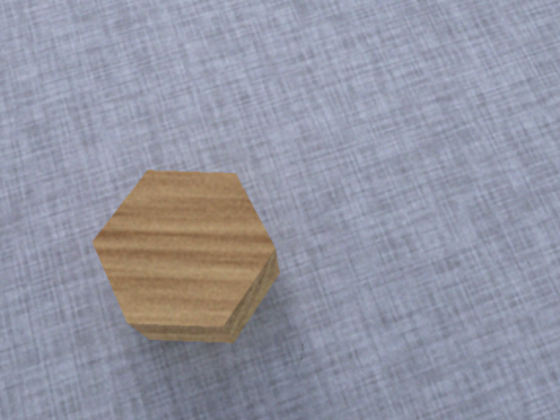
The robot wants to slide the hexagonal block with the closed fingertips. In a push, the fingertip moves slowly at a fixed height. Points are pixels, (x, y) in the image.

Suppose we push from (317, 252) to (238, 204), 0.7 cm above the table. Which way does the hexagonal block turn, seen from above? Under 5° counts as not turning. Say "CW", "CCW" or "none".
CCW

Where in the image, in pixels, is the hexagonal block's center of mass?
(191, 258)

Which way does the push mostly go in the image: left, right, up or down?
left
